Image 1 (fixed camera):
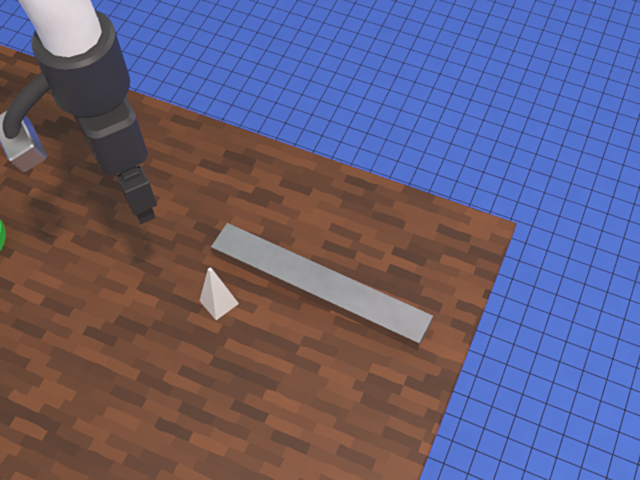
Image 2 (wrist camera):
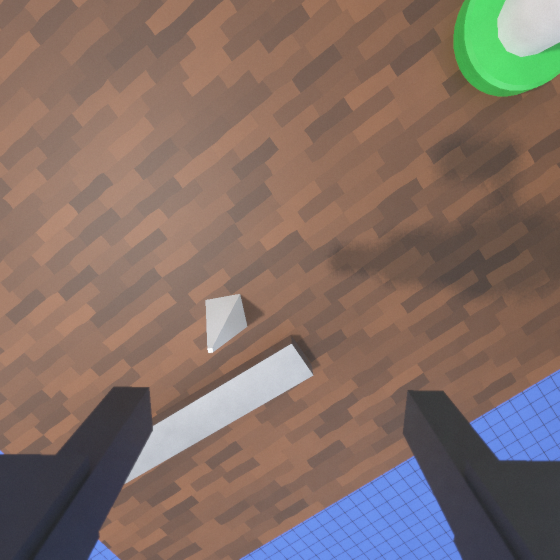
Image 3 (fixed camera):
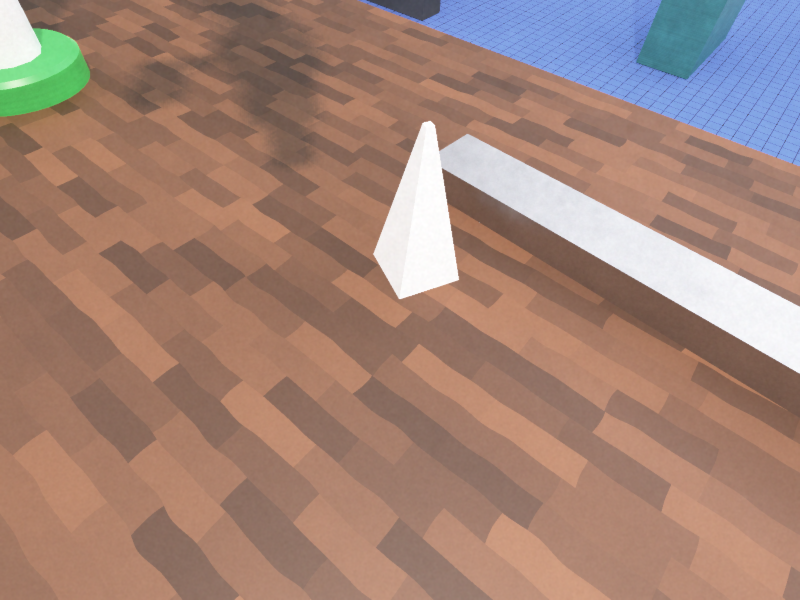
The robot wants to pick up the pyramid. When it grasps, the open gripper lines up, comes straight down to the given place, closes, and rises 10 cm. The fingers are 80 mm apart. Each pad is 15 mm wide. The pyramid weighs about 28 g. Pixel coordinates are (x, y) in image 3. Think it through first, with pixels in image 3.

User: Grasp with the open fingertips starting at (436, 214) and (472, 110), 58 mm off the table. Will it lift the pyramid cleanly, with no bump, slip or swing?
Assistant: Way in: clear.
The fingers overlap it by 19 mm from their tips.
They only catch its edge, so the first finger pushes it aside.
Answer: No
